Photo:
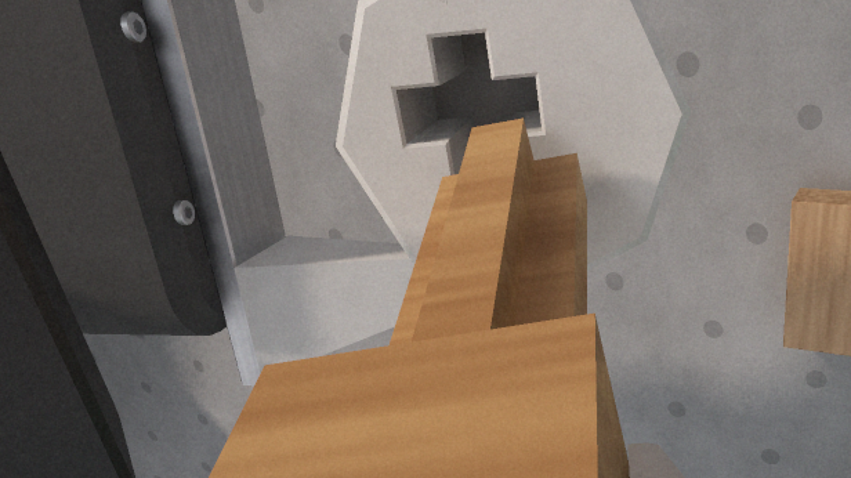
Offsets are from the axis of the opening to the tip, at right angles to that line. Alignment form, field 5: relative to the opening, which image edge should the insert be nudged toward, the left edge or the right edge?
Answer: Left edge
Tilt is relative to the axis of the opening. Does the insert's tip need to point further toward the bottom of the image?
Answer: Yes
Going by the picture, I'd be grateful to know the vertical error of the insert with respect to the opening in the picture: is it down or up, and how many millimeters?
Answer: Down, 12 mm
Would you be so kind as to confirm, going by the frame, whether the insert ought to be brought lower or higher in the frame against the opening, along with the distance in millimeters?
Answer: Higher, 12 mm
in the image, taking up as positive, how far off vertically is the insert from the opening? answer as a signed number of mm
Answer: -12 mm
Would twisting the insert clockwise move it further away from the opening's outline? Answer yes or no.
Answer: No
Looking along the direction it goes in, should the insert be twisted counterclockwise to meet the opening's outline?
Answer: No.
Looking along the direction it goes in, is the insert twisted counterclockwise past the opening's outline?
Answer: Yes.
